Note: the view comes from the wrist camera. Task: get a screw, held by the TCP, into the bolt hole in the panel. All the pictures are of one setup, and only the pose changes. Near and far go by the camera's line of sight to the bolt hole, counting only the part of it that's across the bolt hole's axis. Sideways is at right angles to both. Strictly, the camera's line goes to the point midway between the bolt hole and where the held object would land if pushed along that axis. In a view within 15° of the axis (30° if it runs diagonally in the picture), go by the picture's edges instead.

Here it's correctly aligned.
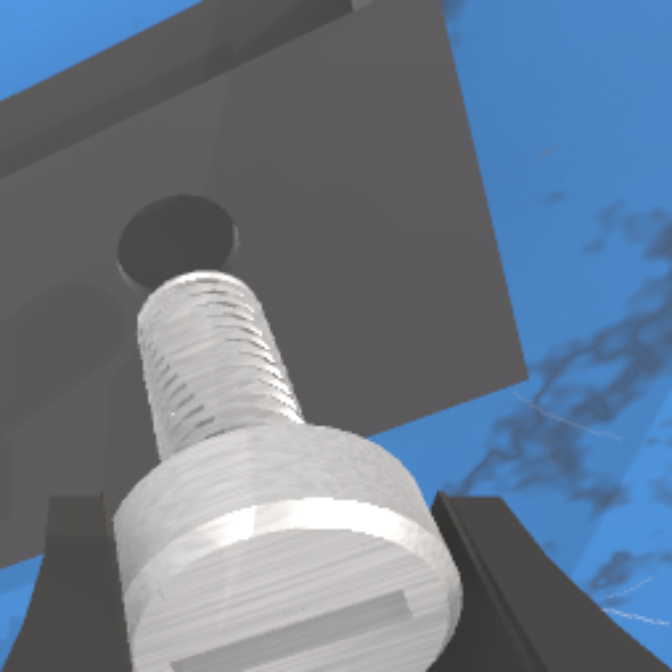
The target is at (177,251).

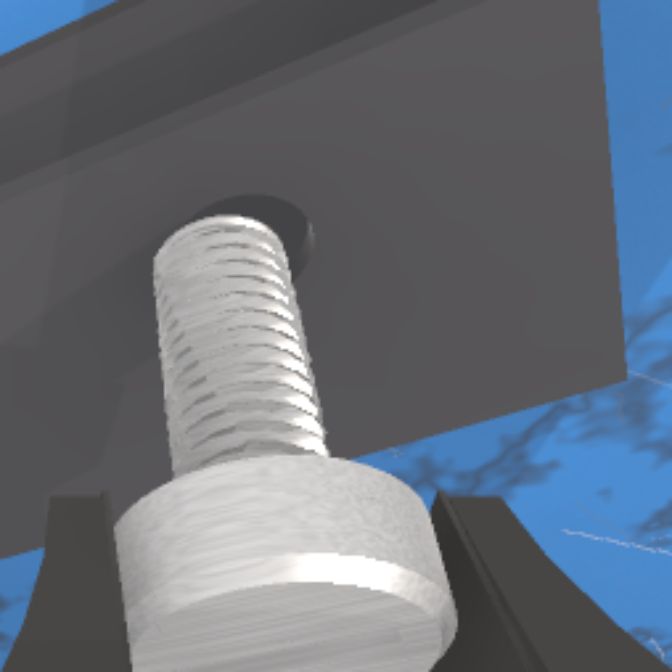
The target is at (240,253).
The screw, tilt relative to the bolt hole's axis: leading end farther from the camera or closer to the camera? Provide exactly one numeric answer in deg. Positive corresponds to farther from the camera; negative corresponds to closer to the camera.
-1.5

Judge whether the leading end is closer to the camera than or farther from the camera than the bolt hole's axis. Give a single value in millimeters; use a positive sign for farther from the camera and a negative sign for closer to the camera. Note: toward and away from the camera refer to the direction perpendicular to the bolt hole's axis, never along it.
0

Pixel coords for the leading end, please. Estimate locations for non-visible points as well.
(218,263)

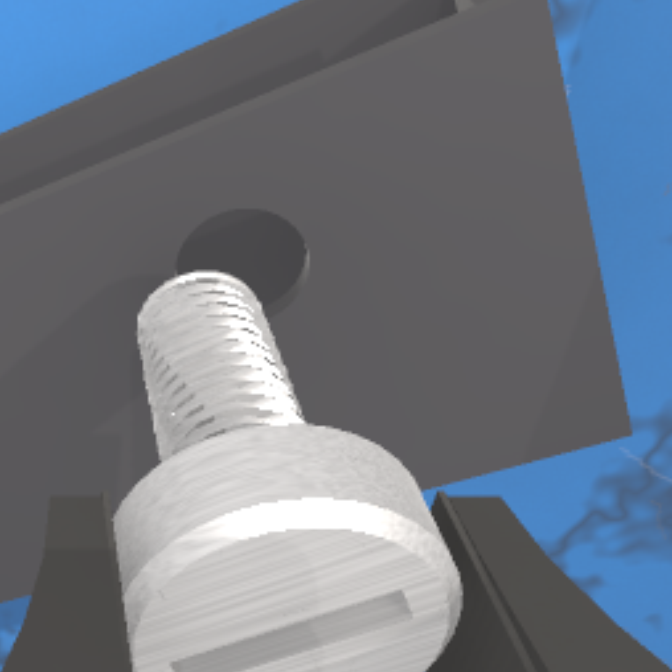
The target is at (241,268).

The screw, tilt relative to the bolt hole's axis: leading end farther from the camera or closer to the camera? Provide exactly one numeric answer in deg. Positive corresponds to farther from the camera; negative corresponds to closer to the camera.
-2.1

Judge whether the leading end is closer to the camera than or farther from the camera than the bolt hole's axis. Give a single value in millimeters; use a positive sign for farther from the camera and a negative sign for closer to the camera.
2

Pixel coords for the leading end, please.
(198,323)

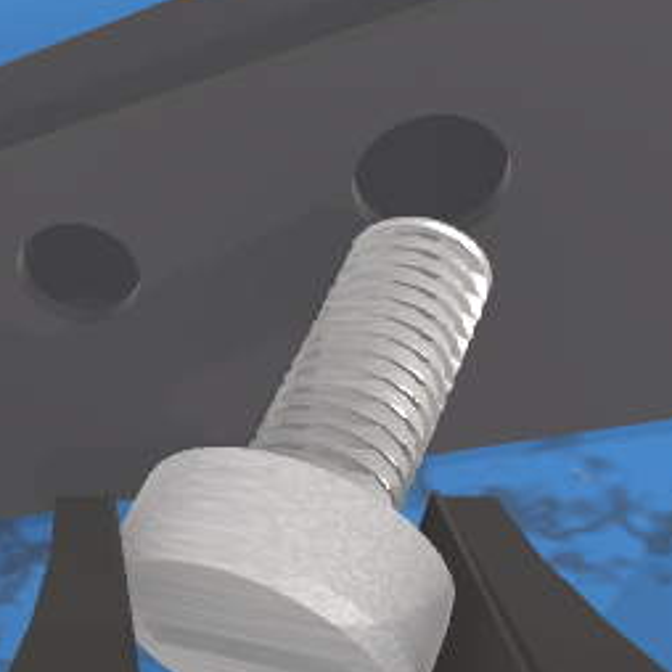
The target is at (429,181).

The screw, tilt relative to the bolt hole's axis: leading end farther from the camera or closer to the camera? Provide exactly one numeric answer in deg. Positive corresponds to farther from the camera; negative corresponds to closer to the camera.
-4.8

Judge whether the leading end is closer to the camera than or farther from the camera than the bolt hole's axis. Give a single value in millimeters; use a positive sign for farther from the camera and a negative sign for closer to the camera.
5

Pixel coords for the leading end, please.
(420,267)

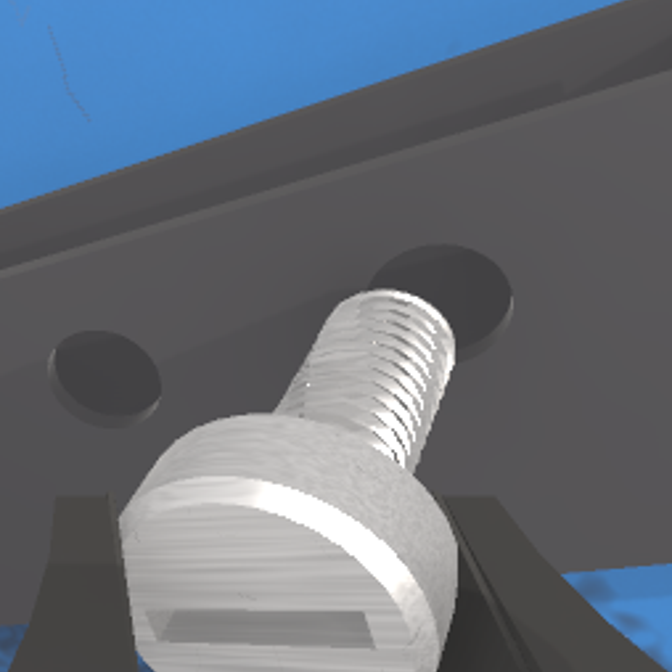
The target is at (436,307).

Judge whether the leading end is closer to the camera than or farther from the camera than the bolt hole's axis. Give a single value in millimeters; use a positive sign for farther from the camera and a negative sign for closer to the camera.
3

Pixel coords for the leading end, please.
(388,345)

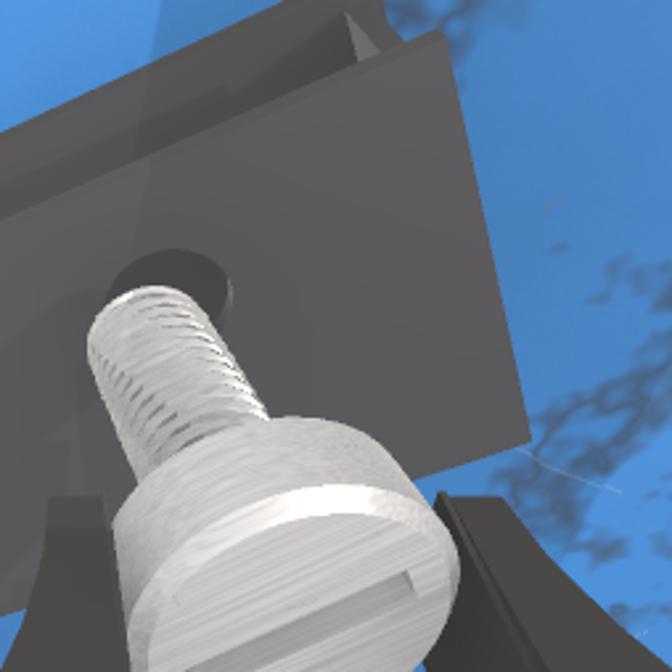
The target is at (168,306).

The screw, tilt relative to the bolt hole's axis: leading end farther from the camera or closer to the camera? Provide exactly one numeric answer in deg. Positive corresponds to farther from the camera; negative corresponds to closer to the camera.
0.6

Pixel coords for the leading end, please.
(145,338)

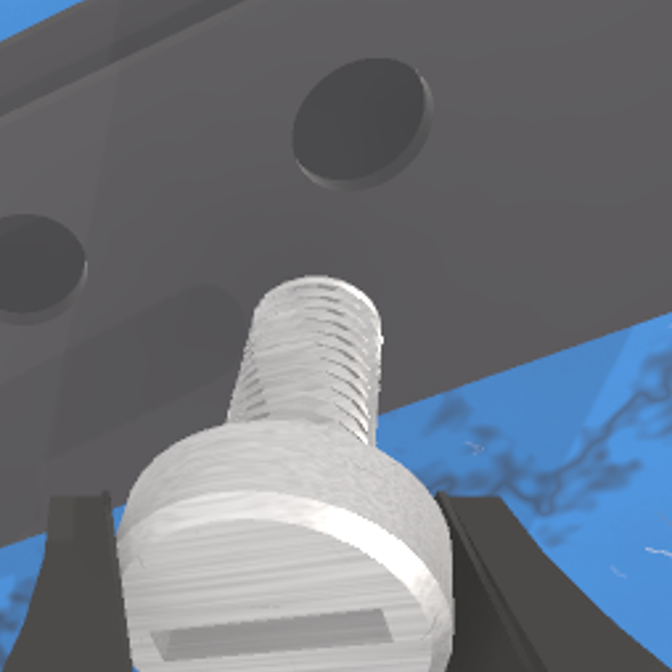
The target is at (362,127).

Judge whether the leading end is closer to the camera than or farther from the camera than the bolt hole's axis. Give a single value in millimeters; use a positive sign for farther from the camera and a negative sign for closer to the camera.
14

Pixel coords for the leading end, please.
(316,329)

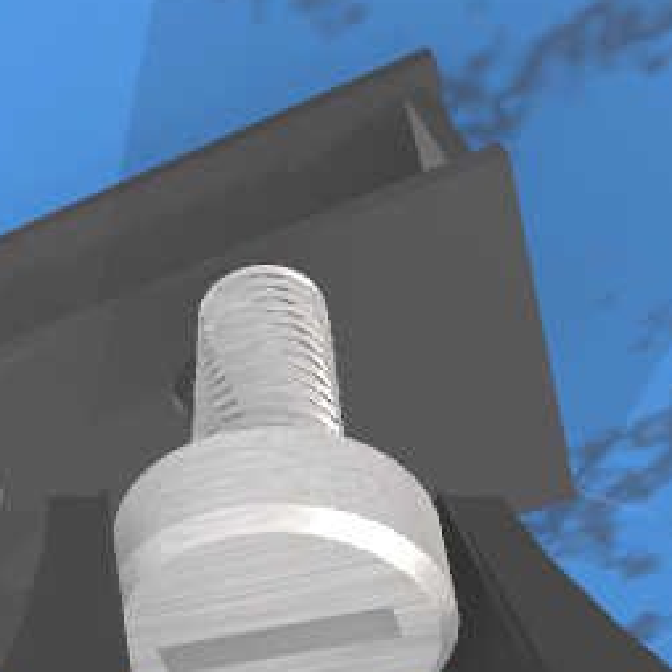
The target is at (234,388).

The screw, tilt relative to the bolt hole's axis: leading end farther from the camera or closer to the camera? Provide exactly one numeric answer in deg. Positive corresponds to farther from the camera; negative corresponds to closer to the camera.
5.3

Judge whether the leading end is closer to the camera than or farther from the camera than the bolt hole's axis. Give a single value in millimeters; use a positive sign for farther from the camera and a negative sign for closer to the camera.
-16

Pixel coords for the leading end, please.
(261,316)
